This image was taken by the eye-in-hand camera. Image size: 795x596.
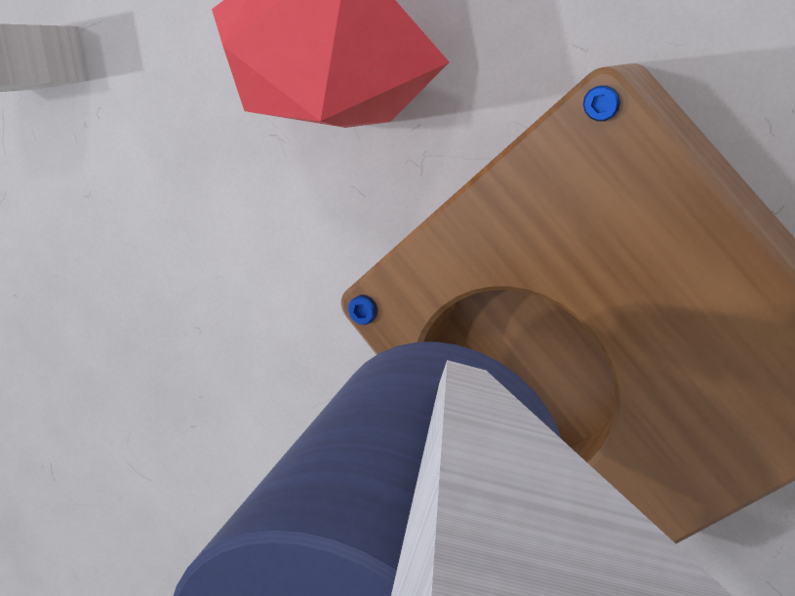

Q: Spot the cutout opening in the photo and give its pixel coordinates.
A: (510,389)
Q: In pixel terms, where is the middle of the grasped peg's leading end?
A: (446,450)
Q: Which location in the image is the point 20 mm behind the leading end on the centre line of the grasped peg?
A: (406,527)
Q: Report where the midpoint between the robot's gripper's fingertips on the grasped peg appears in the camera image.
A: (420,493)
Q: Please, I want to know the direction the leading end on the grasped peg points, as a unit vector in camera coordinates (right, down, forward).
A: [0.31, -0.28, 0.91]
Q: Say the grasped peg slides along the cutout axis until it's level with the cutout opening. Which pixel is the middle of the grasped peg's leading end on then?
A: (496,383)
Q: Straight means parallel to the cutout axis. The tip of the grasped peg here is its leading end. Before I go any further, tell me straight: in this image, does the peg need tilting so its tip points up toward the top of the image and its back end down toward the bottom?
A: No
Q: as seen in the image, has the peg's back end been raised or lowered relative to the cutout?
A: it's been lowered.
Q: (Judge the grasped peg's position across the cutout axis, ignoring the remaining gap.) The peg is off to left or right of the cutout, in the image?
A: Left
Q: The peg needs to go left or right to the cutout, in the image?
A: Right
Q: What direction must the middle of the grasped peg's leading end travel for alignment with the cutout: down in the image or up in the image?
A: Down
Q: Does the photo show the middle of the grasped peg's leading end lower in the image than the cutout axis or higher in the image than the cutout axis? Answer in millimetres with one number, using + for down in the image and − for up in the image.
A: -0.9
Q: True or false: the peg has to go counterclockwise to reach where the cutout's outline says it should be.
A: False.
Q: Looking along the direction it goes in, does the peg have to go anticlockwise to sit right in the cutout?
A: No
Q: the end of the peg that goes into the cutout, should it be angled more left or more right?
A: right
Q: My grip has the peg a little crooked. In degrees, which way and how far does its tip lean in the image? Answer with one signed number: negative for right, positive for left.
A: 4.1°
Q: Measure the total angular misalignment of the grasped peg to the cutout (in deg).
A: 5.9
